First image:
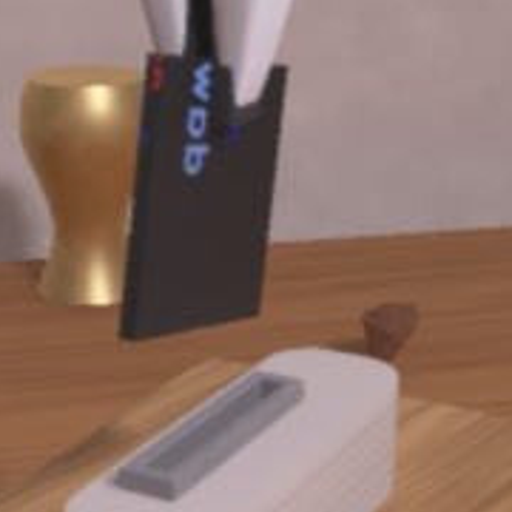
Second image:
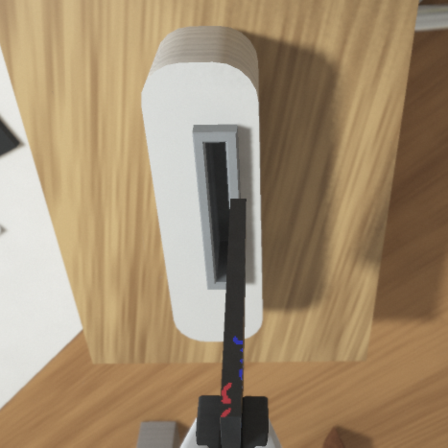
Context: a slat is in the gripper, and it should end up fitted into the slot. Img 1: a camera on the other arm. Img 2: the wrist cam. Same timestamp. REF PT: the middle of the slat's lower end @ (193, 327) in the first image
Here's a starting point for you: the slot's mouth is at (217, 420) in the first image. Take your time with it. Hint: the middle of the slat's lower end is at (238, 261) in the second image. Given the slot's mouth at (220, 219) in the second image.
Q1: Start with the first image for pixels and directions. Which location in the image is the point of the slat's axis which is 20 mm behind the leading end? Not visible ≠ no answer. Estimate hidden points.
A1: (203, 230)

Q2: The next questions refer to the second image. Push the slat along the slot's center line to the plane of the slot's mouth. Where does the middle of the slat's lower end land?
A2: (240, 219)

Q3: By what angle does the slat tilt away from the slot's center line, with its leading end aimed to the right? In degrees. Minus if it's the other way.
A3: 0

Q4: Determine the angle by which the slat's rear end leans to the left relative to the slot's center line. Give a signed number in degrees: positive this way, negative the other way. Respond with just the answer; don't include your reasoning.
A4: 0

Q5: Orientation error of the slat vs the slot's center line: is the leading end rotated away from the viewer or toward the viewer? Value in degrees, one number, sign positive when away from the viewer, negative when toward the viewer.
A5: -11

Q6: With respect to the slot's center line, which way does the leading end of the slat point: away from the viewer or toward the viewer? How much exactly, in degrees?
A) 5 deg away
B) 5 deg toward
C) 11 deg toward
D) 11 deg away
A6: C

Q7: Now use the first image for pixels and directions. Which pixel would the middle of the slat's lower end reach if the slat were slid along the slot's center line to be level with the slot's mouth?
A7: (192, 414)

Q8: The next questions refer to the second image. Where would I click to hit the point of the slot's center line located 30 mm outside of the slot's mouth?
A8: (214, 288)

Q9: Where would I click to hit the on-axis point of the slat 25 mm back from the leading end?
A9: (236, 342)

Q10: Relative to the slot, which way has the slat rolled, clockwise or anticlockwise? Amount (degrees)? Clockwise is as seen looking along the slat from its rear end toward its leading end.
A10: Clockwise, 2 deg

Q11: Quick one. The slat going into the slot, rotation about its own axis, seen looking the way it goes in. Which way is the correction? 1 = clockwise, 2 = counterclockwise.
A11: 2

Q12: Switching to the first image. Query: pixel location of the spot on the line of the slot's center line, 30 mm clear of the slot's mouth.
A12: (219, 282)

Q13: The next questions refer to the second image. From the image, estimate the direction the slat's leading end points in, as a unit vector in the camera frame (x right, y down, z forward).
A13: [0.01, -0.74, 0.67]

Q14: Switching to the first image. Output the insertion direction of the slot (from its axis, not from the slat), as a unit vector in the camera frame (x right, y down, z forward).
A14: [0.01, 0.95, 0.31]

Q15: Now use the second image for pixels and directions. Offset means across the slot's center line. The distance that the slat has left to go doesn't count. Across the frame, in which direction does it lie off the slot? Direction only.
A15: right

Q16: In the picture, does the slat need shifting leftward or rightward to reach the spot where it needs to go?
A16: It needs shifting leftward.

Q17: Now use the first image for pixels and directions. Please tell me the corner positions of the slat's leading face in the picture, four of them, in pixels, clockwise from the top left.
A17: (117, 338), (243, 314), (259, 317), (134, 342)
